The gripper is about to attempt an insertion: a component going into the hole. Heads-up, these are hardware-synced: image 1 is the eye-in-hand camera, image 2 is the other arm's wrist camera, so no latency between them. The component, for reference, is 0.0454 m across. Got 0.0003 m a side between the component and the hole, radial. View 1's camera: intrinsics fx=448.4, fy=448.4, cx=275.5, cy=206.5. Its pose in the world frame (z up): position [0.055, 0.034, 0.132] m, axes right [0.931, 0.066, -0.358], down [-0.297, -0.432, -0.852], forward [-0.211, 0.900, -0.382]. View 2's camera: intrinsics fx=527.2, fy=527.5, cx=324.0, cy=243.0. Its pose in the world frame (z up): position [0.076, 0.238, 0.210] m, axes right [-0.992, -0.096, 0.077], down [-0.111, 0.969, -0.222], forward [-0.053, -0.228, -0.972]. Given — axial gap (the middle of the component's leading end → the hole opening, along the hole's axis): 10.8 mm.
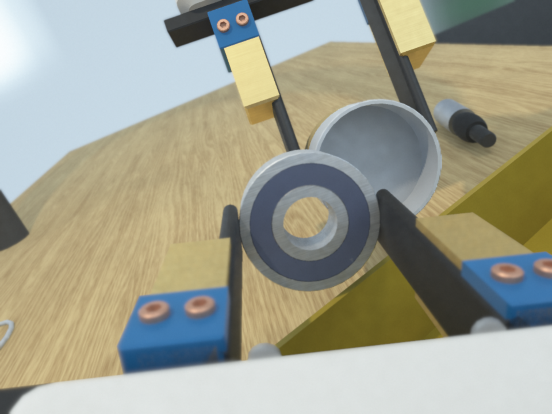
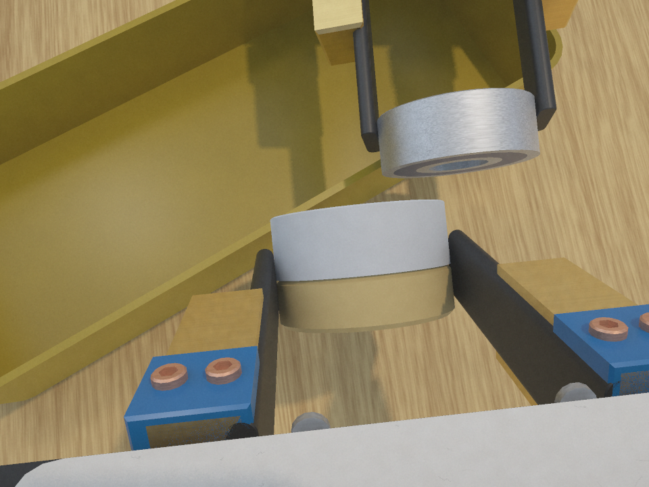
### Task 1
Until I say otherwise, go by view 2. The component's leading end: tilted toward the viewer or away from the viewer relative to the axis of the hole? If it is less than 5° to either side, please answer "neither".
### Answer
neither

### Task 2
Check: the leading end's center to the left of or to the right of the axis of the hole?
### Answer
Right

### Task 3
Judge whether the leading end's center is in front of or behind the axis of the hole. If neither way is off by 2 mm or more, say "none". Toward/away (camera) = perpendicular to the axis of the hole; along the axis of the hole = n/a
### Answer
Behind

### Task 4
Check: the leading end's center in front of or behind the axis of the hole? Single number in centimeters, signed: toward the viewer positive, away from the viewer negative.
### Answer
-1.21
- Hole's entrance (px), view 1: (377, 166)
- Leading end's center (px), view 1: (304, 214)
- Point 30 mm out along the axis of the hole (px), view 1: (405, 174)
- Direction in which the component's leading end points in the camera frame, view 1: [-0.06, -0.18, 0.98]
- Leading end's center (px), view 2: (458, 165)
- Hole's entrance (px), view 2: (356, 210)
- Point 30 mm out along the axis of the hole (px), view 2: (345, 105)
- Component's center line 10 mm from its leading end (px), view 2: (454, 132)
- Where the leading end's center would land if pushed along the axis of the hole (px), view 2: (462, 201)
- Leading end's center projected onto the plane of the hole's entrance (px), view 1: (300, 208)
